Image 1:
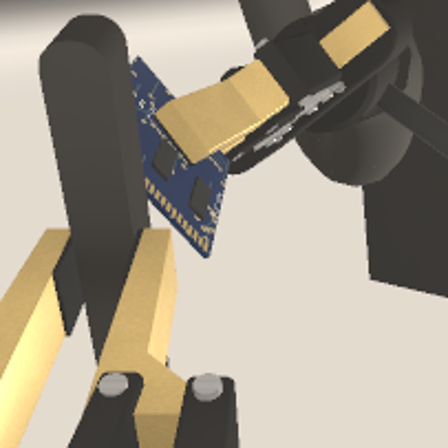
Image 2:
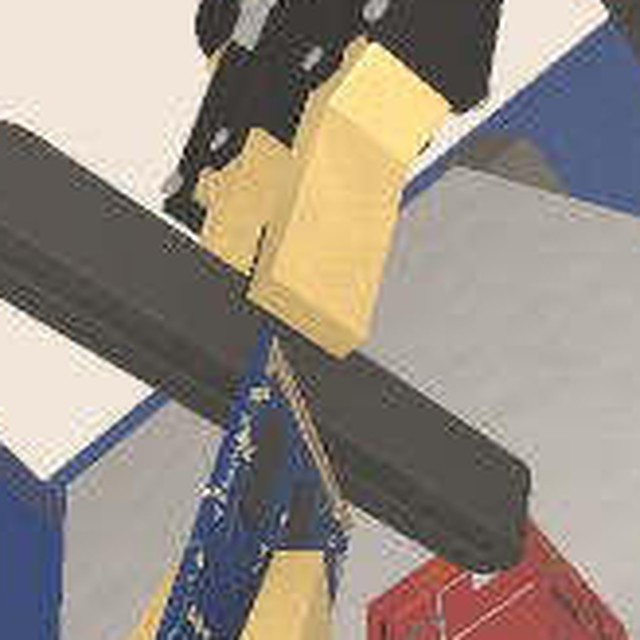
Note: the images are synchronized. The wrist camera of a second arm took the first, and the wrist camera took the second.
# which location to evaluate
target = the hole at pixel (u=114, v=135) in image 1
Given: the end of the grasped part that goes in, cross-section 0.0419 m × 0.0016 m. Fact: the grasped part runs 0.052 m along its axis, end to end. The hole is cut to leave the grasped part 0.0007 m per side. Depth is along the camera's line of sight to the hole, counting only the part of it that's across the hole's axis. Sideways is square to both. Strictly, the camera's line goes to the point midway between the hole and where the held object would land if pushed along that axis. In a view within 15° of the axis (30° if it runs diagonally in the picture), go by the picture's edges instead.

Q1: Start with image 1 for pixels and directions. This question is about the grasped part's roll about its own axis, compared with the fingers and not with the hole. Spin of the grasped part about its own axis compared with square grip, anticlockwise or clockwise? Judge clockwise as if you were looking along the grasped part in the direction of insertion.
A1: anticlockwise
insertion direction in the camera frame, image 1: [0.00, 0.50, -0.86]
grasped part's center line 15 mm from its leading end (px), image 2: (286, 517)
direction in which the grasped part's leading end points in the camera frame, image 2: [0.06, -0.73, 0.68]
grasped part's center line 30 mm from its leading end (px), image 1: (172, 143)
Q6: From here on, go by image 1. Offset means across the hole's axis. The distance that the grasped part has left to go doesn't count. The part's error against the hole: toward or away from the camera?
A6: Away
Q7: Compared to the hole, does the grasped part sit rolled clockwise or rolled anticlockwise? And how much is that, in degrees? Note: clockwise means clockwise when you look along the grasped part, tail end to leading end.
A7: clockwise, 36°
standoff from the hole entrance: 2.8 mm
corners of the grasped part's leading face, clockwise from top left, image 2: (261, 327), (273, 327), (352, 521), (342, 521)
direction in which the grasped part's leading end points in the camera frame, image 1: [0.00, 0.47, -0.88]
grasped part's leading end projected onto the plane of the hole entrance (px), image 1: (148, 205)
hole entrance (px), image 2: (386, 489)
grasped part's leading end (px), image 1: (150, 198)
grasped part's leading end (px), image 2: (310, 432)
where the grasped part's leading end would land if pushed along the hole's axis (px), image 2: (314, 416)
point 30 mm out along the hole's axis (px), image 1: (141, 81)
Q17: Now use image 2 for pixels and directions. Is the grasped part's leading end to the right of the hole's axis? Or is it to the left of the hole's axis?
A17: left
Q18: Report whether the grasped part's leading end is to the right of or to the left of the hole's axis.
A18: left
